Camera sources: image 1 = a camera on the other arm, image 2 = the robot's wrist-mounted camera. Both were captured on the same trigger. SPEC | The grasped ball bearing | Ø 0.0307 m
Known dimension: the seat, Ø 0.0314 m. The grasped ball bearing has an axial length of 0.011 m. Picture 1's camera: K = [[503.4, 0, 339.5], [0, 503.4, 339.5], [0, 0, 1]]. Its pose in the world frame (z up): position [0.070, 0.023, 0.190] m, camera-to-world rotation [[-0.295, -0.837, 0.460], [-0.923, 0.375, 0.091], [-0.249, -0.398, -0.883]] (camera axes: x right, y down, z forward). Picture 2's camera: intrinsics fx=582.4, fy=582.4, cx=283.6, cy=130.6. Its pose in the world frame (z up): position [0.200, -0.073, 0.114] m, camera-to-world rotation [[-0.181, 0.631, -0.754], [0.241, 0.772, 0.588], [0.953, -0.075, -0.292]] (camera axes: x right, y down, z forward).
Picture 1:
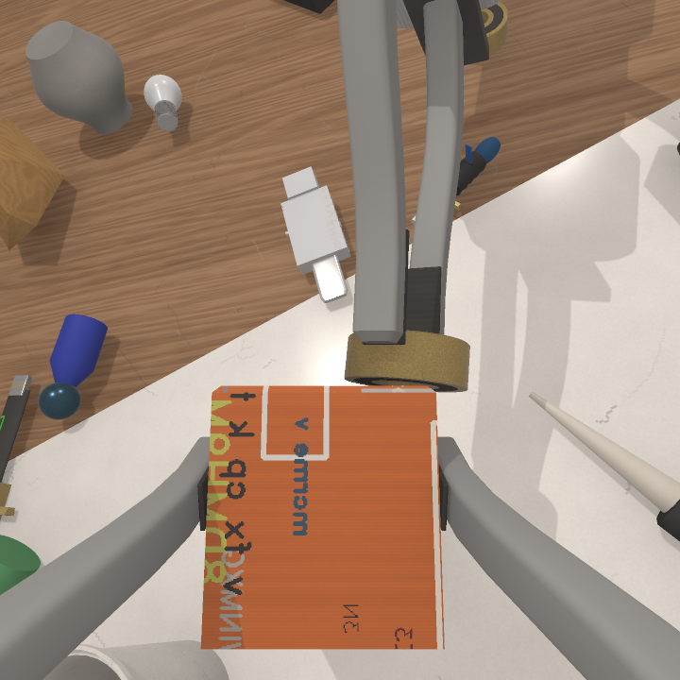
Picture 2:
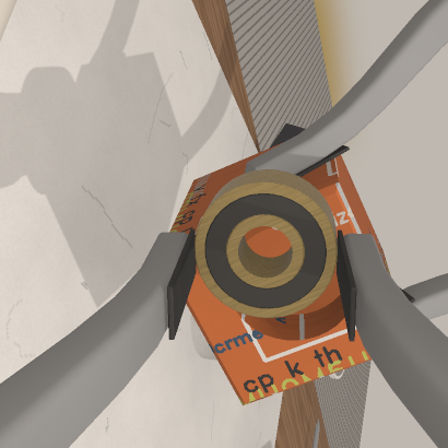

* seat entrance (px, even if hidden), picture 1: (344, 391)
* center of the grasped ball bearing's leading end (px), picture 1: (404, 384)
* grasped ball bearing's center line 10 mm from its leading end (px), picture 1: (408, 345)
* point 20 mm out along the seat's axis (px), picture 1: (344, 314)
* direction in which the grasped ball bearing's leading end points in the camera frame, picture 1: [-0.10, 0.98, -0.17]
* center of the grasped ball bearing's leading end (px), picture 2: (269, 233)
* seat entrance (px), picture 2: (292, 284)
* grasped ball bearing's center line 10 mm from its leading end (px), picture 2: (265, 250)
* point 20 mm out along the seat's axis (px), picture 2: (291, 335)
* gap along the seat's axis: 2 mm
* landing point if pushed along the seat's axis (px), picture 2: (269, 230)
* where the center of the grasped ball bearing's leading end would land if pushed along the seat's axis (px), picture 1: (405, 391)
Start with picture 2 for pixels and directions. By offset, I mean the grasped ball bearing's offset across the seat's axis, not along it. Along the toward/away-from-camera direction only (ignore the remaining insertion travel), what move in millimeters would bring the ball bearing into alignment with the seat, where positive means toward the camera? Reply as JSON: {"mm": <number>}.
{"mm": -14}
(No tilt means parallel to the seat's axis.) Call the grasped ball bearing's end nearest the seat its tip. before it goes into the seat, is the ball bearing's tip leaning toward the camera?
no
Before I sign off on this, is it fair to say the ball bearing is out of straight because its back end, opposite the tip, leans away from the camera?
No
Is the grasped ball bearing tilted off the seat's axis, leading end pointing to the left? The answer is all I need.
no
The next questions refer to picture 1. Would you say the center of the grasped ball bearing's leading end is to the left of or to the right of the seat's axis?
right
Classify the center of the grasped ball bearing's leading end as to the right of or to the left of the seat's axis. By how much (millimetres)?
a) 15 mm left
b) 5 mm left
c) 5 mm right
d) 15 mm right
d
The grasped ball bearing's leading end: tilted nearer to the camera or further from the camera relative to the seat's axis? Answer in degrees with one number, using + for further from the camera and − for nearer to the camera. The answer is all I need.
0
